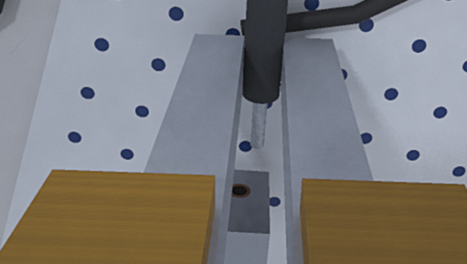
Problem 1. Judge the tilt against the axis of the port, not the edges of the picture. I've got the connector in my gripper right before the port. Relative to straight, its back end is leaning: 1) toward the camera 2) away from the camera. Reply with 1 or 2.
1
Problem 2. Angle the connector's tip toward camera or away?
toward
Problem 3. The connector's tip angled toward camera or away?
away
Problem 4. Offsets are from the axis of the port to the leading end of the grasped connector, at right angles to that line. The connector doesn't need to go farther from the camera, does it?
No, it doesn't.
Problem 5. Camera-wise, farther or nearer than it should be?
Farther
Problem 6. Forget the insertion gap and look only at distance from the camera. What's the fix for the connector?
Move it toward the camera.
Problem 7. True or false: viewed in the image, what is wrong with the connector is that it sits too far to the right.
True
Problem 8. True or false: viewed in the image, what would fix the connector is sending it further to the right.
False
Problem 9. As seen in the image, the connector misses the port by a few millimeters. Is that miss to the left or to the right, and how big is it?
To the right, 4.2 mm
